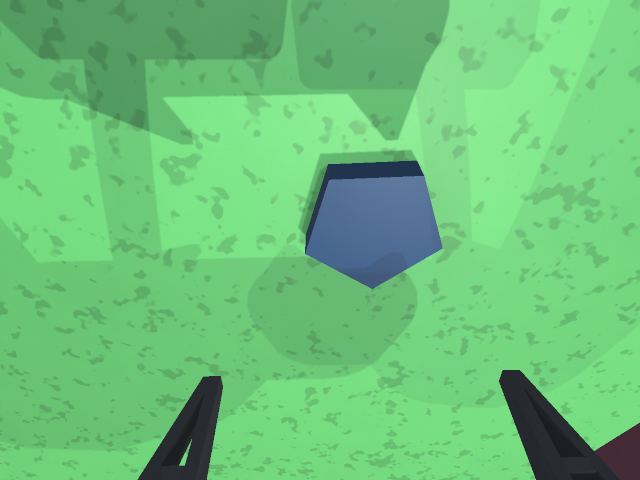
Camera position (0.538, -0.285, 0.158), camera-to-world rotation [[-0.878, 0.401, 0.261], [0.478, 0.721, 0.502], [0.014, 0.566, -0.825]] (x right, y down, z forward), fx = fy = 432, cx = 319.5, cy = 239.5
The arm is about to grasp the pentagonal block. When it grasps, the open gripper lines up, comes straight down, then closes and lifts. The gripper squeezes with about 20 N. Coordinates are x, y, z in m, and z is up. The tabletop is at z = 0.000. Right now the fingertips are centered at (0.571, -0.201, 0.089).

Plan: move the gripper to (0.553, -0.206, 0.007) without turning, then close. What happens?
It's held firmly, and lifts cleanly.

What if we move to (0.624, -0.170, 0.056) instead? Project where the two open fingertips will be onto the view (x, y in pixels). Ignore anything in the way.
(171, 399) and (355, 395)

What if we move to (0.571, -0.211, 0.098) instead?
(185, 391) and (503, 384)

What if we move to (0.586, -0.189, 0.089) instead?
(204, 422) and (459, 417)
